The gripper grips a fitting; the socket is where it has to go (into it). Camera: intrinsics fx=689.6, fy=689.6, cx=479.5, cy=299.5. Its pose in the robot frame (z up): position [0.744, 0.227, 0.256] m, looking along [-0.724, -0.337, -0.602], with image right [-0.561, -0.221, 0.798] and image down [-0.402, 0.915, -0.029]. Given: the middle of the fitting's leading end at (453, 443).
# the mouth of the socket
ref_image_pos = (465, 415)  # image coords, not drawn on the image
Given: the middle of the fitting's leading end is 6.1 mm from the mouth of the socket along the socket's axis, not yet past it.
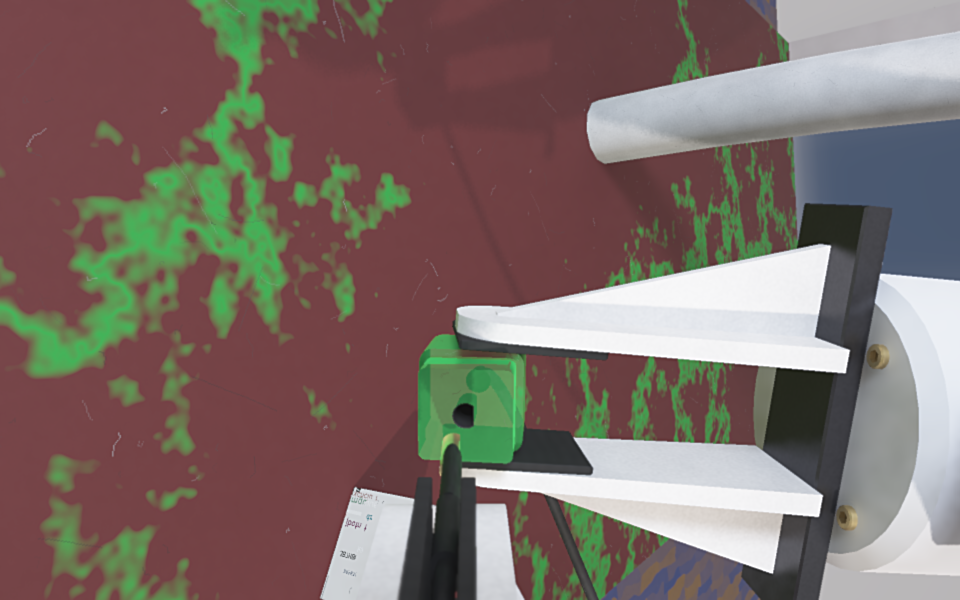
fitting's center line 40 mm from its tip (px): (444, 589)
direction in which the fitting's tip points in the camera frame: [-0.01, -0.25, 0.97]
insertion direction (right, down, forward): [0.10, -0.16, 0.98]
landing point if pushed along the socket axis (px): (457, 431)
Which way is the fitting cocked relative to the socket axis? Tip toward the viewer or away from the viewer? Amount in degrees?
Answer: toward, 3°
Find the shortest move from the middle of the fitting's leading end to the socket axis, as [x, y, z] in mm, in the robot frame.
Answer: [0.9, -2.9, 1.6]
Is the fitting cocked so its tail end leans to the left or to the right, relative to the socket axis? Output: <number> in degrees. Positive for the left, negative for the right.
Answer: -7
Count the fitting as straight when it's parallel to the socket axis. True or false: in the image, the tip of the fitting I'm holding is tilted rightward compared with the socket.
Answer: False
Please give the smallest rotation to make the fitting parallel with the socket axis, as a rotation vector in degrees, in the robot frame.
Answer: [-1, 6, -5]
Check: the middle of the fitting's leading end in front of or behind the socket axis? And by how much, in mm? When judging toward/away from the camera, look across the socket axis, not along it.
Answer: behind, 3 mm
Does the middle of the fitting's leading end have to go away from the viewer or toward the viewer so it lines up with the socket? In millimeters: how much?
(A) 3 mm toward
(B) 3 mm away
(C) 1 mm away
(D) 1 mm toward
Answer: A
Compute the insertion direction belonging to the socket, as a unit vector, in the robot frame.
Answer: [-0.70, -0.50, -0.51]
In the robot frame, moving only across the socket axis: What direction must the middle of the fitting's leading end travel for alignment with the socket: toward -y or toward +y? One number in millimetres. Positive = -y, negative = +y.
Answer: 3
